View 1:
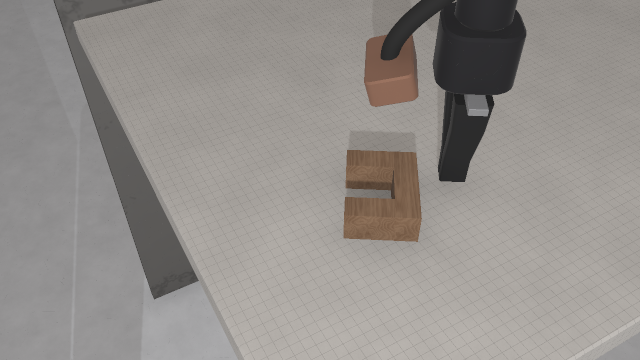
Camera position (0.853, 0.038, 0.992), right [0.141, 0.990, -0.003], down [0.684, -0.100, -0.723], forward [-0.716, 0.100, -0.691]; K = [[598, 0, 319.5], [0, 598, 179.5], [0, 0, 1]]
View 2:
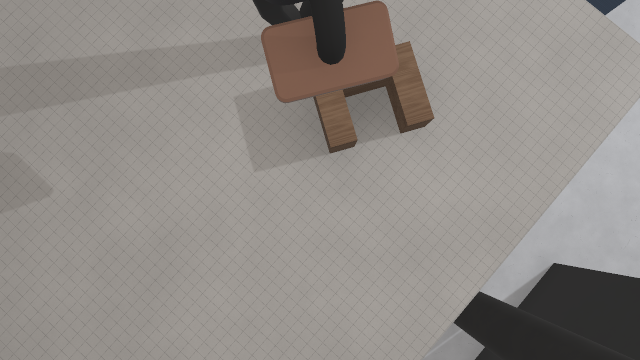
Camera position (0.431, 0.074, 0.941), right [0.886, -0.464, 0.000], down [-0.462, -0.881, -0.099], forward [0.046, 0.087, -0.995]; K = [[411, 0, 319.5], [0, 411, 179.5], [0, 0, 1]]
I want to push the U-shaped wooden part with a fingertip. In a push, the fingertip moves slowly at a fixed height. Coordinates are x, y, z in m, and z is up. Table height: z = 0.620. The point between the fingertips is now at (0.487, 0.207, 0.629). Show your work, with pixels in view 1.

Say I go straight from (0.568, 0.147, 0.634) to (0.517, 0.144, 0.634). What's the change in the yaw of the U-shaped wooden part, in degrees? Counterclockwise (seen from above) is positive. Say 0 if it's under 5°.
Center of mass: (386, 194)
Path: (408, 247) to (390, 201)
The line of the push goes through the center of mass.
That leaves almost no lever to turn it.
Answer: 0
